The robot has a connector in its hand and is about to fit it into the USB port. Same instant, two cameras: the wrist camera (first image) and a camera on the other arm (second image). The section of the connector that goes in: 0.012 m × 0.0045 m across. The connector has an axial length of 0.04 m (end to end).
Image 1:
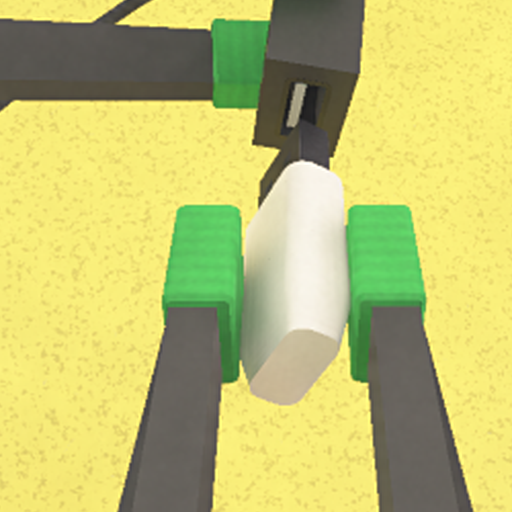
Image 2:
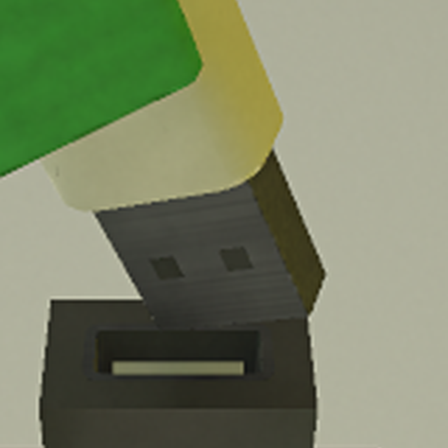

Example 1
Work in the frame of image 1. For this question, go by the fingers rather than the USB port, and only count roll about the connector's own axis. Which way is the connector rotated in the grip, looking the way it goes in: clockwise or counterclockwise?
clockwise

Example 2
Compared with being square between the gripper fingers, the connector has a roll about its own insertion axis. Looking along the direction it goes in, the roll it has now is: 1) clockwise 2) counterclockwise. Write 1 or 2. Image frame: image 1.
1

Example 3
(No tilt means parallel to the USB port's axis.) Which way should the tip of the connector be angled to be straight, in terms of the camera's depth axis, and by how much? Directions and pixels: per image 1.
Toward the camera, 24°

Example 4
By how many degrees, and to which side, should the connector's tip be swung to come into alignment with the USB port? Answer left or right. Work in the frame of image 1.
4 degrees, right

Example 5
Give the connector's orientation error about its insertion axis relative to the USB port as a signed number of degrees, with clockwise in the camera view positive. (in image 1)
20°

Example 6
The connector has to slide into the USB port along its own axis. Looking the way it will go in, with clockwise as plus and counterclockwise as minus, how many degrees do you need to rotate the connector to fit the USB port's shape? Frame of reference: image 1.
-20°

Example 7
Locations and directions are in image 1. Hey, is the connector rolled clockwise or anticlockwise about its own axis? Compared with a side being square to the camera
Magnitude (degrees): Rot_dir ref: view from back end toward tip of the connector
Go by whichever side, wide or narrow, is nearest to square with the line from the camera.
Clockwise, 29 degrees

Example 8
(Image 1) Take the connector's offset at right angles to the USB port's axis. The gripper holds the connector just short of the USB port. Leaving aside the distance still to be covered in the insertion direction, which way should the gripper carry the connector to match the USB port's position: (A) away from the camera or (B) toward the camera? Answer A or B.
B
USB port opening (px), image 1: (302, 111)
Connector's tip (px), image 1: (292, 157)
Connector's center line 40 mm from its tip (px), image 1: (293, 367)
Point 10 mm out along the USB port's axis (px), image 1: (295, 173)
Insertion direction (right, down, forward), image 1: [0.08, -0.88, 0.47]
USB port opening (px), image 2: (178, 351)
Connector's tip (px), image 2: (242, 304)
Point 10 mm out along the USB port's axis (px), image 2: (178, 238)
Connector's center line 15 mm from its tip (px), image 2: (153, 125)
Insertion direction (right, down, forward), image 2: [0.00, 0.67, 0.74]
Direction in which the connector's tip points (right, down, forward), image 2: [0.40, 0.64, 0.66]
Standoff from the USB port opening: 0.5 cm
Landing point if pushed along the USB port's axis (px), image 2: (239, 354)
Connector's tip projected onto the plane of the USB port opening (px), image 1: (295, 130)
